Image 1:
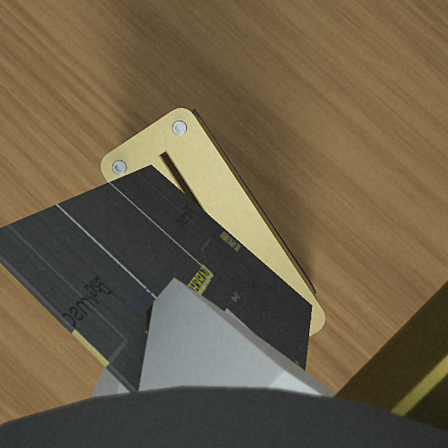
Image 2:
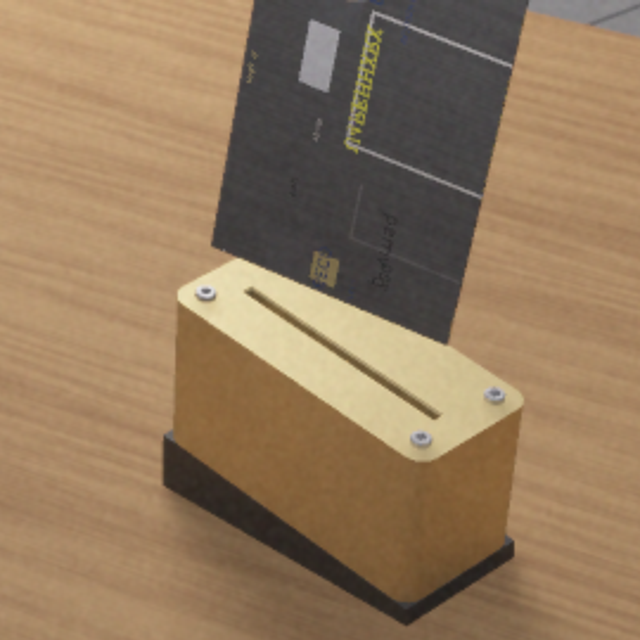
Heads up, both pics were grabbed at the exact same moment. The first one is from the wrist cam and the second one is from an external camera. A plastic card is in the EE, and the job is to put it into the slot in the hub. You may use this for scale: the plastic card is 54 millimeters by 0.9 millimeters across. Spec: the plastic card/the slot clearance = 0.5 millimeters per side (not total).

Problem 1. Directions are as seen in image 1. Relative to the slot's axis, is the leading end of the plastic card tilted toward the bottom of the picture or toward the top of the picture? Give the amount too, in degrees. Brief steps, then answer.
Leading end at [227, 233]
50 mm back along its center line: [183, 293]
If it were straight, that would be at [221, 269]
The difference has a component of 26.2 px toward the bottom of the picture
At about 5.54 px/mm, that's 26.2 / 5.54 = 4.7 mm
Its tail end leans asin(4.7 / 50) = 5° that way, so its leading end points toward the top of the picture
=> up, 5°
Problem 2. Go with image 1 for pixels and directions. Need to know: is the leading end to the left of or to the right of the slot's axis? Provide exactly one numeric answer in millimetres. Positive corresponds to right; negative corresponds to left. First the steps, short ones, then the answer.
Leading end at [227, 233], slot at [214, 233]
Gap along the axis ≈ 16.4 mm
Pushed straight in, it lands at [229, 225]
Its miss has a component of 14.7 px right
Scale that way ≈ 3.52 px/mm
Offset = 14.7 / 3.52 = 4.2 mm
=> 4.2
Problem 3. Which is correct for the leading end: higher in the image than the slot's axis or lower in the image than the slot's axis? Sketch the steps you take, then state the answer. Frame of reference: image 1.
Leading end at [227, 233], slot at [214, 233]
Gap along the axis ≈ 16.4 mm
Pushed straight in, it lands at [229, 225]
Its miss has a component of 8.2 px toward the top of the picture
Scale that way ≈ 3.52 px/mm
Offset = 8.2 / 3.52 = 2.3 mm
=> higher
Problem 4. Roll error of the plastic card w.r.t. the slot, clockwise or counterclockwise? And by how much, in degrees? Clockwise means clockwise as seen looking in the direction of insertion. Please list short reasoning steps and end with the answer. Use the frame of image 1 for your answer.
Across its leading end, its midline runs from [154, 168] to [306, 302]
Matched to the slot, that would run from [174, 150] to [284, 320]
So it's rolled about 17° counterclockwise
=> counterclockwise, 17°
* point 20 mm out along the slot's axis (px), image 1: [211, 243]
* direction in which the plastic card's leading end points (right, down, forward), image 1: [0.32, -0.02, 0.95]
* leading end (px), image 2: [327, 295]
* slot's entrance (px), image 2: [340, 351]
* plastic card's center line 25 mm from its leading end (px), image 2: [350, 184]
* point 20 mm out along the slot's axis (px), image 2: [347, 272]
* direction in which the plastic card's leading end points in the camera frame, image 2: [-0.18, 0.79, 0.58]
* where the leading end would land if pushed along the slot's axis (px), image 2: [323, 360]
